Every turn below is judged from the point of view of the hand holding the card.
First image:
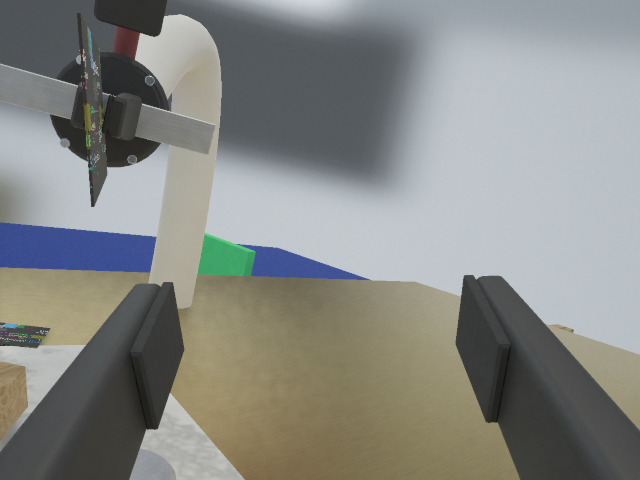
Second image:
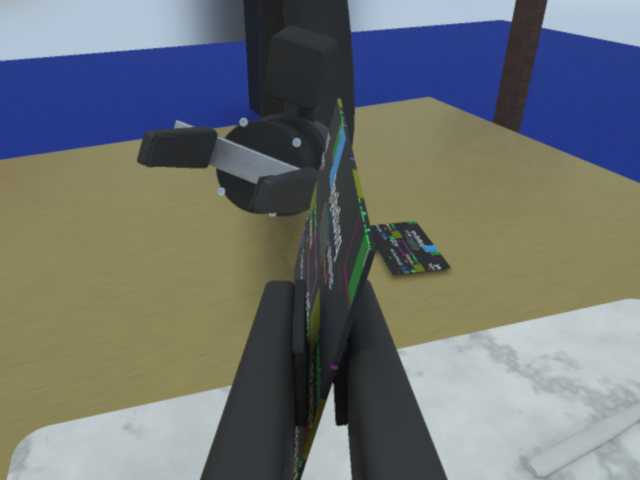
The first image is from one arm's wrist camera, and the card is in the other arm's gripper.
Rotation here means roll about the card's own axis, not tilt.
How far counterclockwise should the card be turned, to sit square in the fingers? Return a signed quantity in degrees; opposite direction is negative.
14.7
